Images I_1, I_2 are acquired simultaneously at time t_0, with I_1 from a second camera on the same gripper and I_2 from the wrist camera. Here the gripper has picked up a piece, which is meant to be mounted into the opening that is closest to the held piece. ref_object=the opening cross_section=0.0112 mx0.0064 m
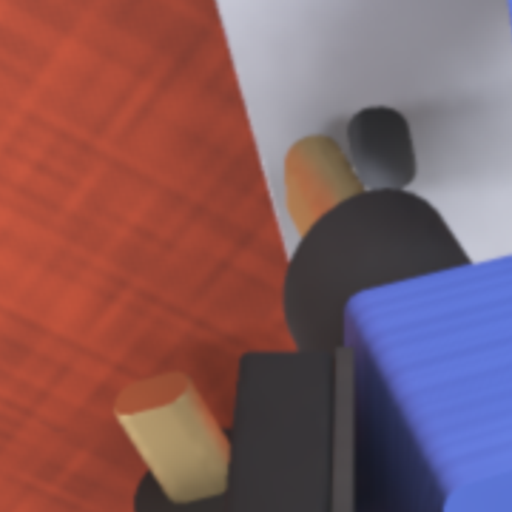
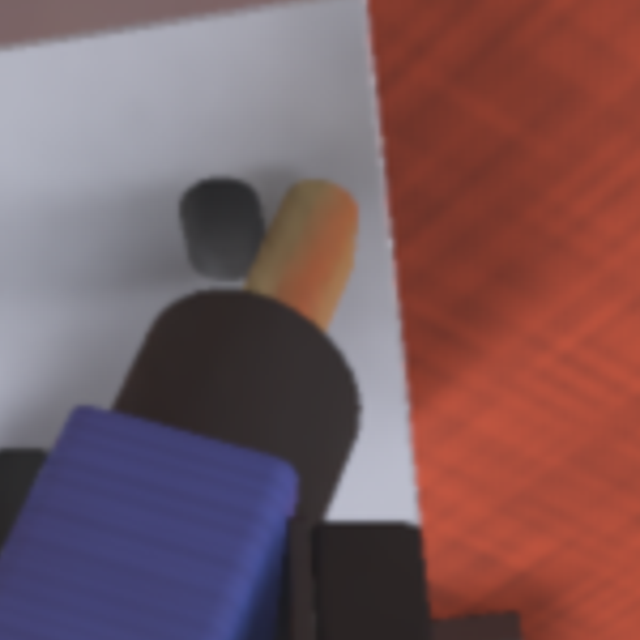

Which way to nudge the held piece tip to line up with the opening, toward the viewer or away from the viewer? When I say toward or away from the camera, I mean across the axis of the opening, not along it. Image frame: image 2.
Away

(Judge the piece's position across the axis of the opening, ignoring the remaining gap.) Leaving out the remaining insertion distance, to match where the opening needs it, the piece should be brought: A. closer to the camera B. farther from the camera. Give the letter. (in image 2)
B

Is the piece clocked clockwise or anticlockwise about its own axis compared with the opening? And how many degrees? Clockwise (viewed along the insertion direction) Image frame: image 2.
Clockwise, 10°

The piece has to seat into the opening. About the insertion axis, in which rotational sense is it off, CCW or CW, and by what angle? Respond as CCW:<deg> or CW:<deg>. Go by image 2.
CW:10

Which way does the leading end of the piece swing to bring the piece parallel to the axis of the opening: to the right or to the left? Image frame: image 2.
Left

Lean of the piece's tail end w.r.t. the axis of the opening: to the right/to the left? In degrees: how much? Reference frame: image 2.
Left, 20°
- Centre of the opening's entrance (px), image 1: [382, 150]
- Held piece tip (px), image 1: [311, 176]
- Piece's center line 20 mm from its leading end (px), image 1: [380, 301]
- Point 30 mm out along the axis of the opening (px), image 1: [384, 366]
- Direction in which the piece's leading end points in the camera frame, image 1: [-0.34, -0.47, 0.82]
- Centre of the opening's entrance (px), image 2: [224, 230]
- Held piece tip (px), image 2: [320, 229]
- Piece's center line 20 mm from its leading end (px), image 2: [236, 422]
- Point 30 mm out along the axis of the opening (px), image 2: [236, 539]
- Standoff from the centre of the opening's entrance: 1.9 mm
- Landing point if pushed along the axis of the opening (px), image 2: [319, 212]
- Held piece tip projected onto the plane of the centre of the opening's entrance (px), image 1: [312, 165]
